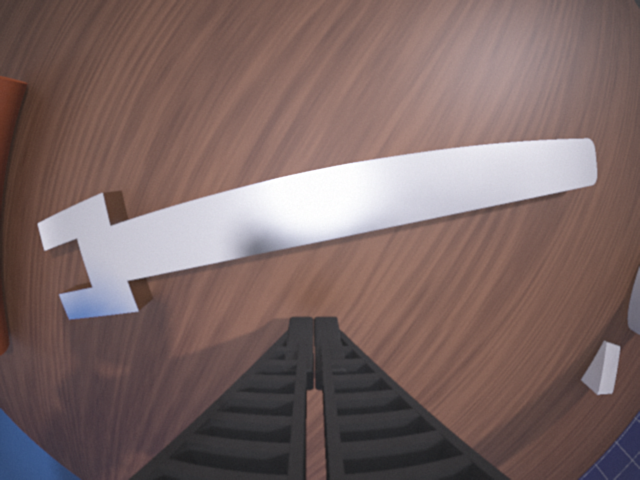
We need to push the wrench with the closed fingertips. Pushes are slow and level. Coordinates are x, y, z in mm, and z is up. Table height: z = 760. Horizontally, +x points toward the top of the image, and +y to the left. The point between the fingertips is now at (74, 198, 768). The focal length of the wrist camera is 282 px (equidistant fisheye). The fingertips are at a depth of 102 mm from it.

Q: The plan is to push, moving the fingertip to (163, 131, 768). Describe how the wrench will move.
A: It slides, and turns counterclockwise by about 15° (seen from above).

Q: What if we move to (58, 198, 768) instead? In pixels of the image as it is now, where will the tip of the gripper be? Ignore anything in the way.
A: (314, 360)
